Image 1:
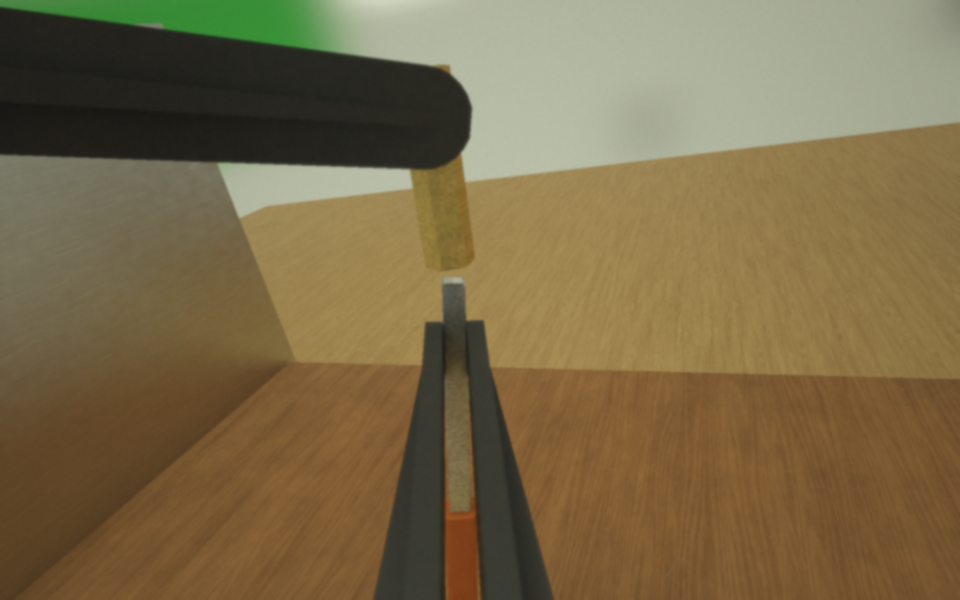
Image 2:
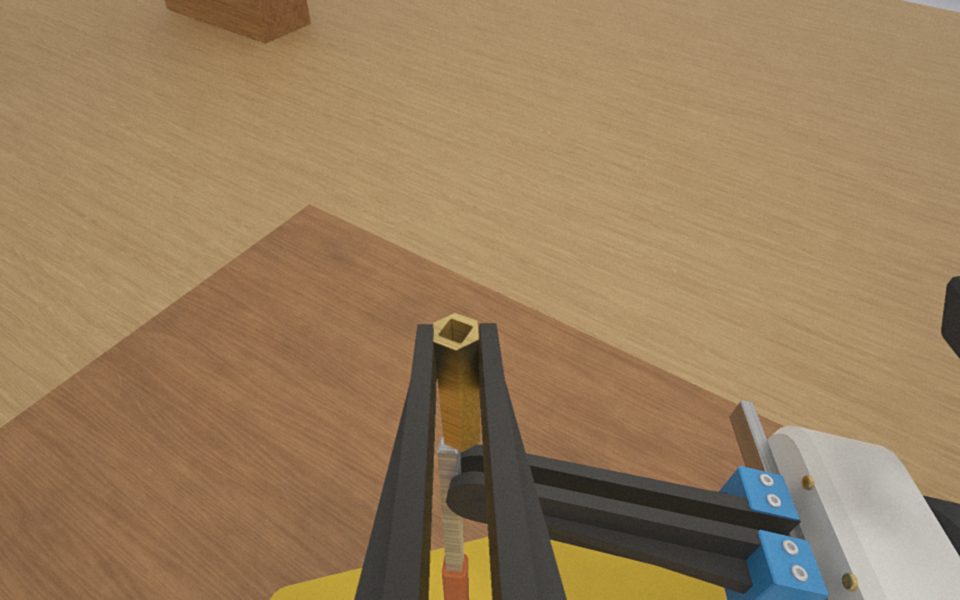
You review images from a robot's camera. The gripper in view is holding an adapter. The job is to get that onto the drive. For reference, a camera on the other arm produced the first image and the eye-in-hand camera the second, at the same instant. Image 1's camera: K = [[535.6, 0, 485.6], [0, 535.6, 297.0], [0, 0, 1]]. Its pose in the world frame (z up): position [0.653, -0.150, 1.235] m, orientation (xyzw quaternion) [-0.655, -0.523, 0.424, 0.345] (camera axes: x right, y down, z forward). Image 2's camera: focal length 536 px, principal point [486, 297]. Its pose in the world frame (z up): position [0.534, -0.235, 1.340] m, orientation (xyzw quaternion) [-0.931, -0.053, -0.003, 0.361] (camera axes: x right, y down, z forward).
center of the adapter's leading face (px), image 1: [450, 263]
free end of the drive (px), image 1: [453, 280]
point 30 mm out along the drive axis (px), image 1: [449, 164]
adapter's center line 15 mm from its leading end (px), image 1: [442, 205]
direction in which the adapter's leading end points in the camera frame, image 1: [0.12, 0.93, 0.35]
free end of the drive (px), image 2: [448, 443]
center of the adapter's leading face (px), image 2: [462, 434]
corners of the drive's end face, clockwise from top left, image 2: [441, 436], [458, 438], [455, 451], [438, 449]
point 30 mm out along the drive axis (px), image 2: [444, 375]
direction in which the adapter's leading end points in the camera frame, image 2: [0.00, 0.74, 0.68]
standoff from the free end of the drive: 0.59 cm
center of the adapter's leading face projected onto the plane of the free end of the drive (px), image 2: [462, 446]
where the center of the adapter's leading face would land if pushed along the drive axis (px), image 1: [451, 285]

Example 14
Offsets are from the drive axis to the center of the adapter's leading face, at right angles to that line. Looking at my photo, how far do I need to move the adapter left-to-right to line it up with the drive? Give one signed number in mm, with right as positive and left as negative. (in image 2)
-4.3 mm

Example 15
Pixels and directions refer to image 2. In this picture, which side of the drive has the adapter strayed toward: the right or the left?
It has strayed toward the right.

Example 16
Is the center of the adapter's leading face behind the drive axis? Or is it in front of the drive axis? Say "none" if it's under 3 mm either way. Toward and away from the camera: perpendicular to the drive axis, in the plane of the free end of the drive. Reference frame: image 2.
none

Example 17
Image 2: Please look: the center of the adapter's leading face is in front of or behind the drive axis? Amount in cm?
in front, 0.13 cm

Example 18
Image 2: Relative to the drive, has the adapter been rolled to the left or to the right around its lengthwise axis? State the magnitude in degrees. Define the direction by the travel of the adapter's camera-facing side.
left, 20 degrees

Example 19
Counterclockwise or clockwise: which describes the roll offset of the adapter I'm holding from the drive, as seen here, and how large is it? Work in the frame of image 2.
Clockwise, 20°.

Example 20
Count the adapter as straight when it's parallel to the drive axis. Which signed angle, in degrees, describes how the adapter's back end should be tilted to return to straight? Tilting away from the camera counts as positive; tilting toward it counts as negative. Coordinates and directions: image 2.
+6°
